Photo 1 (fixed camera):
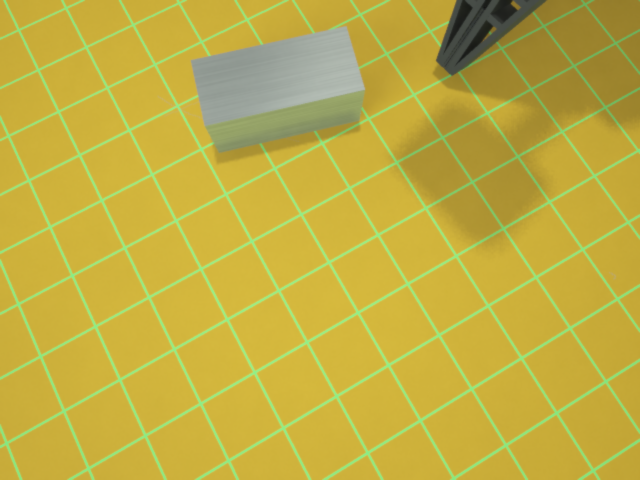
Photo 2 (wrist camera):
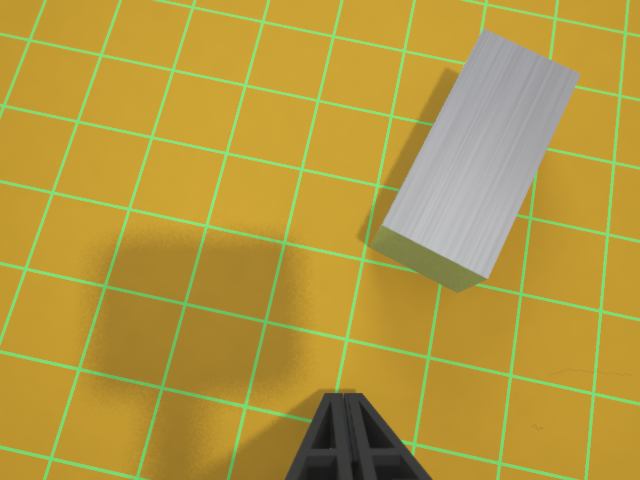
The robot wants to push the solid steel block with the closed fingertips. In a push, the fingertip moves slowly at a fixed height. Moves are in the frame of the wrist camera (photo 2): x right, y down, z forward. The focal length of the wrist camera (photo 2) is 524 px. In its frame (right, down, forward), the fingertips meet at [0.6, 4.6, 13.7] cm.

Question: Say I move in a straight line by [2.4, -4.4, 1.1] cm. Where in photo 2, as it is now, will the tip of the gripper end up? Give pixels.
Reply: [424, 246]

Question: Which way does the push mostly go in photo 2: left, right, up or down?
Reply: up

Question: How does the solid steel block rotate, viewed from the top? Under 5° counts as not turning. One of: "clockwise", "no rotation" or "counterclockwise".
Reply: no rotation

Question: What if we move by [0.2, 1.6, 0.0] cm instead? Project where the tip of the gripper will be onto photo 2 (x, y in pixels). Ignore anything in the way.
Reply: [349, 476]

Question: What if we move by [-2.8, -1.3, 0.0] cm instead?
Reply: [234, 365]

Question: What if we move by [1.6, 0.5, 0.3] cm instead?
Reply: [402, 432]
